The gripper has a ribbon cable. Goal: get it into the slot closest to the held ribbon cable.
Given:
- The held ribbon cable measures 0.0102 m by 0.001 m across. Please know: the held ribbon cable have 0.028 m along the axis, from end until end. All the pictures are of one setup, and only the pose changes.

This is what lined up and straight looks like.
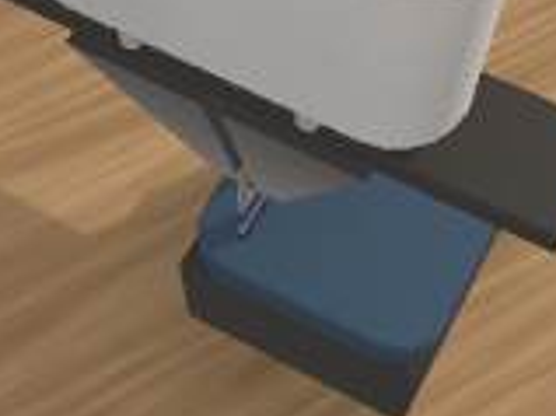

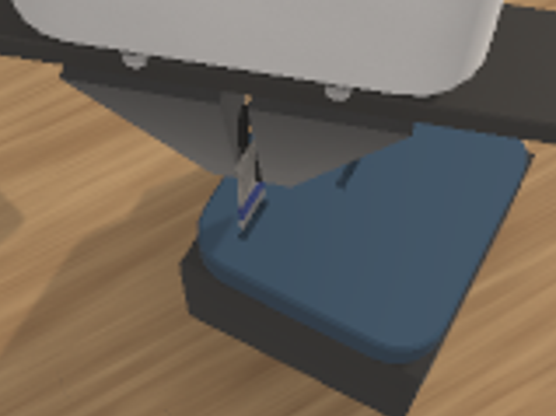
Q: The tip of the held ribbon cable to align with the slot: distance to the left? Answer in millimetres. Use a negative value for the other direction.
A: 0.0
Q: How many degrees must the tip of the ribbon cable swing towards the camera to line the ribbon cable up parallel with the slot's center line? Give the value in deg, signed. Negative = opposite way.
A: 0
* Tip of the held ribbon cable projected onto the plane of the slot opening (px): (252, 219)

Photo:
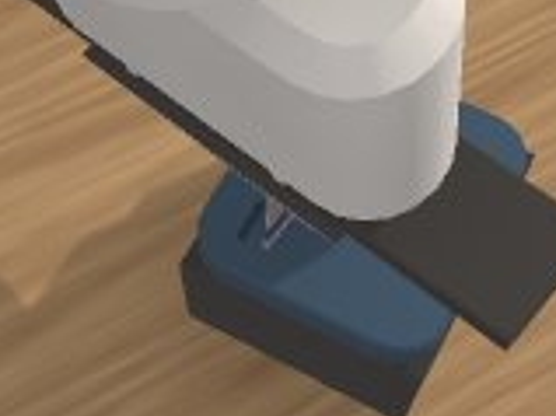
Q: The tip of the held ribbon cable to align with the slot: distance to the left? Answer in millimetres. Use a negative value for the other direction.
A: +6.0
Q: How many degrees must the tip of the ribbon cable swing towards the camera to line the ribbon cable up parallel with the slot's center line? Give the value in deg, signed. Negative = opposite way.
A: 0
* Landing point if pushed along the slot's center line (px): (278, 232)

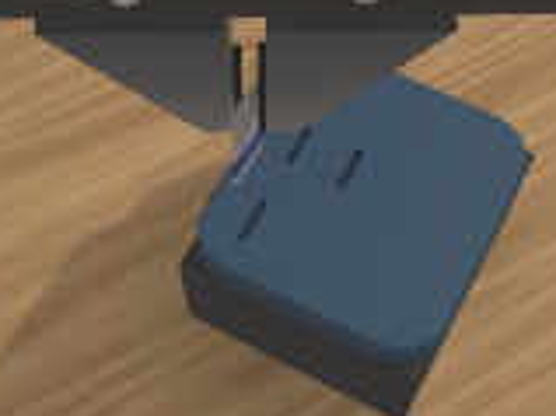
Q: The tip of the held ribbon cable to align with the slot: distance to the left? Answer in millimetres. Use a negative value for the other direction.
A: -0.6
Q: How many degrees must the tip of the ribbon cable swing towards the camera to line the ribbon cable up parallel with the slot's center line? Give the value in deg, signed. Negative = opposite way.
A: +2
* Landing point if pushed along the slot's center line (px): (250, 228)

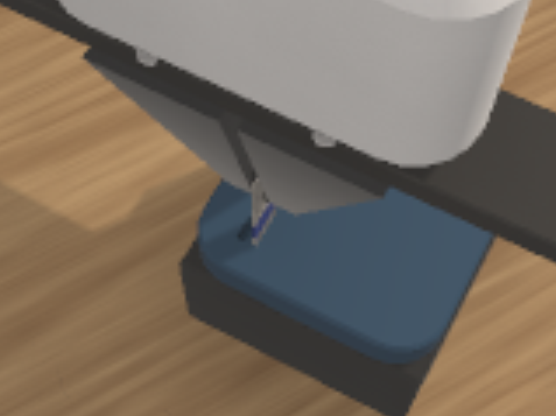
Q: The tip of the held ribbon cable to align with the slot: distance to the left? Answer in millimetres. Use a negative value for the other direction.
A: +2.8
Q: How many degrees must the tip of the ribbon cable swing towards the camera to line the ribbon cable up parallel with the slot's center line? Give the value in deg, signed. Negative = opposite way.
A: 0
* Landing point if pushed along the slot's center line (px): (264, 228)

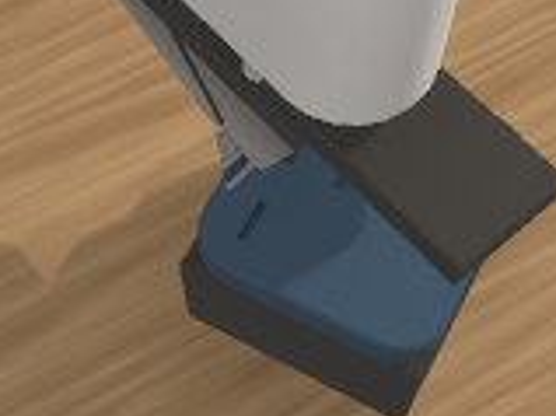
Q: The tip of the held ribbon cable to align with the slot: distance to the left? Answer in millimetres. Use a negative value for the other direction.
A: -1.7
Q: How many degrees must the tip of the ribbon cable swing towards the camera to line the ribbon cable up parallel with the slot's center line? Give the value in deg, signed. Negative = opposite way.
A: +5
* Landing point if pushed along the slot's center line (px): (244, 199)
